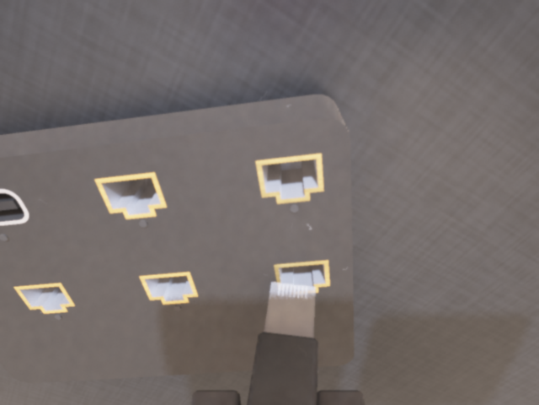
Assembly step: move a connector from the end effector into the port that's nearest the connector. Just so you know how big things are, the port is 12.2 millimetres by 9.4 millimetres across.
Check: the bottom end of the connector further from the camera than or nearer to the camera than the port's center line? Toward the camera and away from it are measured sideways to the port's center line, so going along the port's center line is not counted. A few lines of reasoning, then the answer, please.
Tip at (293, 290), port at (302, 275)
Gap along the axis ≈ 2.9 mm
Pushed straight in, it lands at (292, 282)
Its miss has a component of 6.9 px further from the camera
Scale that way ≈ 2.66 px/mm
Offset = 6.9 / 2.66 = 2.6 mm
So: further

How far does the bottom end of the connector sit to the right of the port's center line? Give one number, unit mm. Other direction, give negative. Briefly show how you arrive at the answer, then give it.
Tip at (293, 290), port at (302, 275)
Gap along the axis ≈ 2.9 mm
Pushed straight in, it lands at (292, 282)
Its miss has a component of 10.1 px to the left
Scale that way ≈ 3.65 px/mm
Offset = 10.1 / 3.65 = 2.8 mm
So: -2.8

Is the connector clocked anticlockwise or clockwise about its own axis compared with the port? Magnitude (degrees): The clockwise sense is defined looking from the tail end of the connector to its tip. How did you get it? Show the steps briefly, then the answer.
Across its tip, its midline runs from (271, 288) to (314, 292)
Matched to the port, that would run from (271, 290) to (314, 291)
So it's rolled about 8° clockwise
So: 8° clockwise

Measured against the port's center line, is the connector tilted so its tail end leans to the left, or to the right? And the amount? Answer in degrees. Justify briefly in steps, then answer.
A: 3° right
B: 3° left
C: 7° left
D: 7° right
Tip at (293, 290)
20 mm back along its center line: (285, 367)
If it were straight, that would be at (295, 358)
The difference has a component of 10.5 px to the left
At about 4.47 px/mm, that's 10.5 / 4.47 = 2.3 mm
Its tail end leans asin(2.3 / 20) = 7° that way, so its tip points to the right
So: C

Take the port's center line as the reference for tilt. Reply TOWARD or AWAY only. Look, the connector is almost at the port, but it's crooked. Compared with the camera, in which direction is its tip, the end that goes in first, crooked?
TOWARD

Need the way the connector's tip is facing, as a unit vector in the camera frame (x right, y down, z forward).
[0.13, -0.68, 0.72]

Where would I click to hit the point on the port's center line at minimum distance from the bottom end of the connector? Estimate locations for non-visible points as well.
(303, 283)

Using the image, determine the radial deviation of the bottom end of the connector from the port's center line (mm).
3.8
